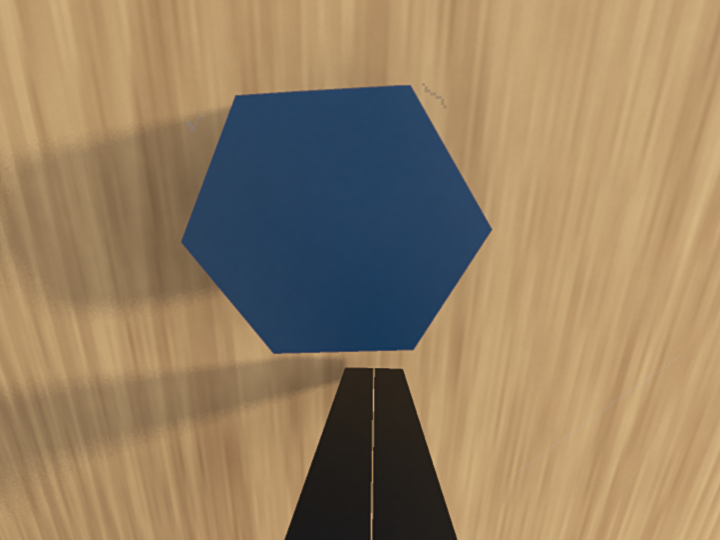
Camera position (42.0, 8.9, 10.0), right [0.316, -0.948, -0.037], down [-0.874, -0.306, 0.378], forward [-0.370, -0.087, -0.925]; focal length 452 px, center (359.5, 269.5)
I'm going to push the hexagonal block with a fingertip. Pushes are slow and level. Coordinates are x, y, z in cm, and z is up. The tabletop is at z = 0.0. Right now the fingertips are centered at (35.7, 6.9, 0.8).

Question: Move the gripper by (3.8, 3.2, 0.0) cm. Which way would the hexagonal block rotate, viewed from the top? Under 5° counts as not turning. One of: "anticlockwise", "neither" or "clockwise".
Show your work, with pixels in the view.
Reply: The push goes from (373, 376) to (288, 189).
In the view, it goes mostly up.
The center of mass is at (344, 199). Projected to the push's height, it's at (348, 185).
The push's line passes left of the center of mass.
Pushing up, left of the center of mass, turns it clockwise.
Answer: clockwise
